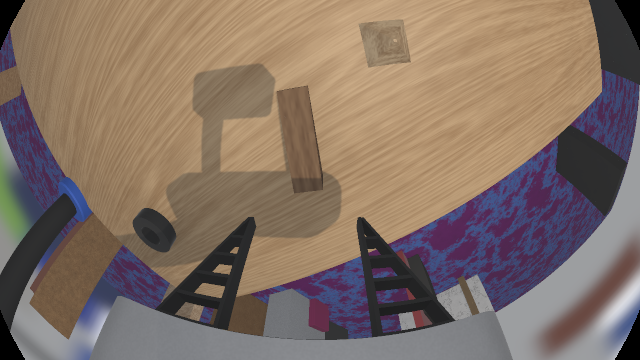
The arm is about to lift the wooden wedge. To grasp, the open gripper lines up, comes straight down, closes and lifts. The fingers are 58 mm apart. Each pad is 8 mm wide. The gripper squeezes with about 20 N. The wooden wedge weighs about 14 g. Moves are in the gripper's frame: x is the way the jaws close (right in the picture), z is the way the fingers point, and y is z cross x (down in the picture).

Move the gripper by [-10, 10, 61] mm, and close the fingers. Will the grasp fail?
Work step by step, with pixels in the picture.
Open fingertips: [263, 181] and [333, 180]
Their height above the table: 11 mm
Way in: clear.
The fingers overlap it by 11 mm from their tips.
Width at the pads: 22 mm
Once gripped, the pads press on it head-on.
Weight: about 14 g
Center of mass: [303, 150], 27 mm horizontally from the middle of where it's gripped
The pads can hold that.
Answer: No.
